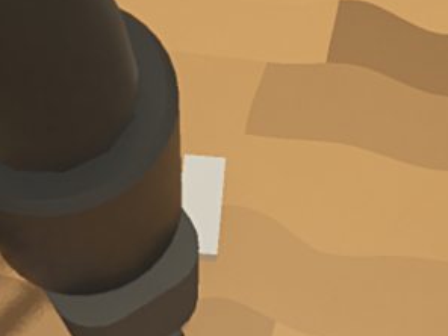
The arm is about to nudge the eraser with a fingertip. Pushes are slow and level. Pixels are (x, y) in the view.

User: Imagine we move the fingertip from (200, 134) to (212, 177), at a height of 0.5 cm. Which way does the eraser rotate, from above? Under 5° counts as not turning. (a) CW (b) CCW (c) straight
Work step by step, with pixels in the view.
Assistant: In the view, it goes mostly down.
The center of mass is at (200, 207).
The push's line passes right of the center of mass.
Pushing down, right of the center of mass, turns it clockwise.
Answer: a
